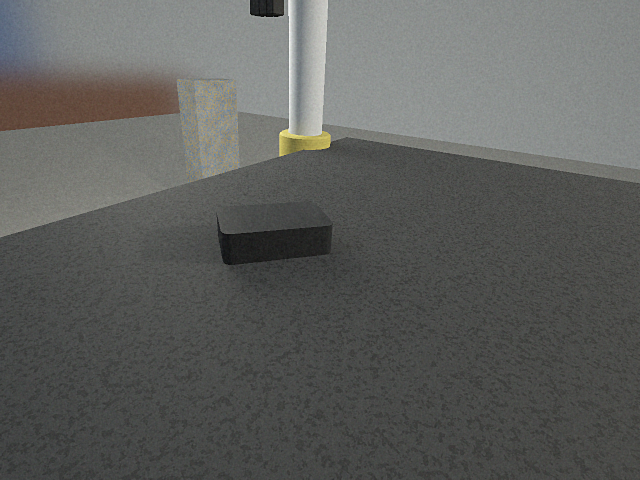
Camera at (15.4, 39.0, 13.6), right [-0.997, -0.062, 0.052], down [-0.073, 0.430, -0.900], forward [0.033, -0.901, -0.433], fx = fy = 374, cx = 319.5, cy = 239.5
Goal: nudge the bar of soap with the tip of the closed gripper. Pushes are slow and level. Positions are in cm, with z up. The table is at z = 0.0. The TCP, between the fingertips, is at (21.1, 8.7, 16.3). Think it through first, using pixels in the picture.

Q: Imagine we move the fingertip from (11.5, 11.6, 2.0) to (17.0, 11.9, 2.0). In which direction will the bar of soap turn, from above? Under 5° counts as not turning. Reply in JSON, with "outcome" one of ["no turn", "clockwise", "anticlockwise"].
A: Center of mass: (273, 230)
Path: (382, 226) to (312, 223)
The line of the push goes through the center of mass.
That leaves almost no lever to turn it.
Answer: {"outcome": "no turn"}
